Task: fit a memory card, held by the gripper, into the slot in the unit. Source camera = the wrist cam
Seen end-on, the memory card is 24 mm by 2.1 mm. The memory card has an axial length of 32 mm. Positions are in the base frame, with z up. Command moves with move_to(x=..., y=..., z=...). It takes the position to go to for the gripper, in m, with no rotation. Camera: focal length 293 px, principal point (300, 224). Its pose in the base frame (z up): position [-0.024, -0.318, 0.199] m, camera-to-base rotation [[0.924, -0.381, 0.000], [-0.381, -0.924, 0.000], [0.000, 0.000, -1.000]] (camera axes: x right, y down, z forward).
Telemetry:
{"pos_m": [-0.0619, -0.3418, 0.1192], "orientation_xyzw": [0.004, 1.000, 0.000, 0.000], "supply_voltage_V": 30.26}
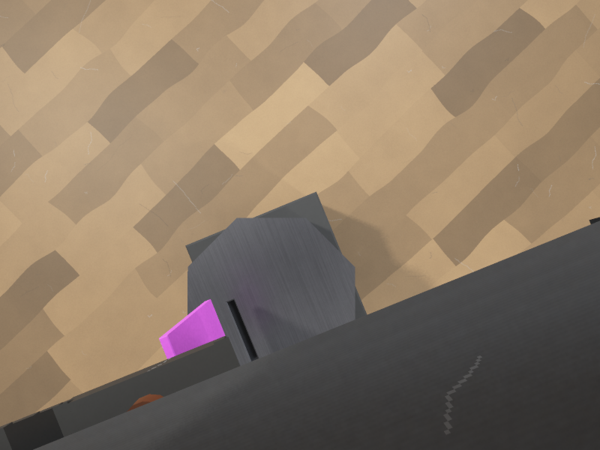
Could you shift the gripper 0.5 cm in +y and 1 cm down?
move_to(x=-0.0619, y=-0.3368, z=0.1092)

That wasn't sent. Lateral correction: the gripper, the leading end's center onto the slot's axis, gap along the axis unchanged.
move_to(x=-0.0598, y=-0.3477, z=0.1192)
